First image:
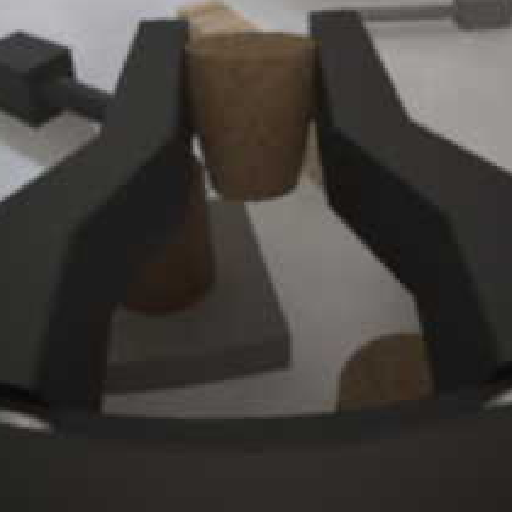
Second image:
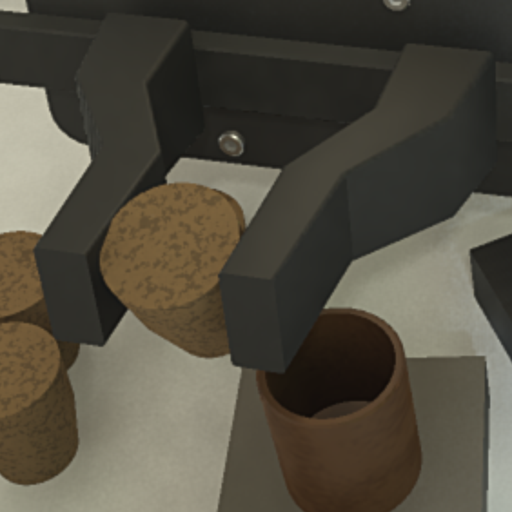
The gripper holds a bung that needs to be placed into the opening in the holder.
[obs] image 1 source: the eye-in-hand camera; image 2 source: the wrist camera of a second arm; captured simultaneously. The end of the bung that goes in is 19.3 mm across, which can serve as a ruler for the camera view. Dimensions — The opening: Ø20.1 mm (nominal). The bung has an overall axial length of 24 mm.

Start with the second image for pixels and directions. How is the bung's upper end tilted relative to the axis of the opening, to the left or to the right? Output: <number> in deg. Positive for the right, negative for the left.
-8

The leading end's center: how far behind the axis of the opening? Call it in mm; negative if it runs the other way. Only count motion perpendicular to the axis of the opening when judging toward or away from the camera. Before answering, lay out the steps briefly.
The second image: leading end at (216, 314), opening at (330, 364)
The first image: leading end at (254, 181), opening at (140, 174)
Let g be the gap along the axis, d the offset away from the second image's camera, and s the offset to the right in the second image
s ≈ -14.8 mm
In the second image it looks 11.8 mm out along the axis: 0.62 g + 0.79 d + 0.04 s = 11.8
In the first image it looks -4.5 mm out along the axis: 0.79 g - 0.59 d - 0.16 s = -4.5
Solving: g = 1.9 mm, d = 14.2 mm
=> 14.2

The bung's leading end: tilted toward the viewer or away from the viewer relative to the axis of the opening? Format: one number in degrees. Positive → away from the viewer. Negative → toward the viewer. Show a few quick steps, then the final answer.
Leading end at (216, 314)
20 mm back along its center line: (177, 255)
If it were straight, that would be at (190, 229)
The difference has a component of 19.5 px toward the viewer
At about 4.91 px/mm, that's 19.5 / 4.91 = 4.0 mm
Its upper end leans asin(4.0 / 20) = 12° that way, so its leading end points away from the viewer
=> 12

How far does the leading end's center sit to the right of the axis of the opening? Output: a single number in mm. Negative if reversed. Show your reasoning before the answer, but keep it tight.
Leading end at (216, 314), opening at (330, 364)
Gap along the axis ≈ 1.9 mm
Pushed straight in, it lands at (218, 322)
Its miss has a component of 97.0 px to the left
Scale that way ≈ 6.57 px/mm
Offset = 97.0 / 6.57 = 14.8 mm
=> -14.8

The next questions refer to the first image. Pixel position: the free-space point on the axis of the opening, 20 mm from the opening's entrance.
(123, 77)

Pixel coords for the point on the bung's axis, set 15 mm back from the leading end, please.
(251, 96)

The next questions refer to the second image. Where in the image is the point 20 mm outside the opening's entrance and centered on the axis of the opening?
(311, 279)

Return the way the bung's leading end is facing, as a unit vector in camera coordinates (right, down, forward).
[0.12, 0.54, 0.84]

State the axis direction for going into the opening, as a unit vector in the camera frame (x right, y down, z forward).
[0.05, 0.72, 0.69]

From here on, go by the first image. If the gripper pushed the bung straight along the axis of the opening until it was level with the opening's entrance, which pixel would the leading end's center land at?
(254, 190)

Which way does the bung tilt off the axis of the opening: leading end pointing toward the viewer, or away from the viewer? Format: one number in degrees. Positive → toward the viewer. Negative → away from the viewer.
14

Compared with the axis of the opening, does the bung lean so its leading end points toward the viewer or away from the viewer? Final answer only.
Toward
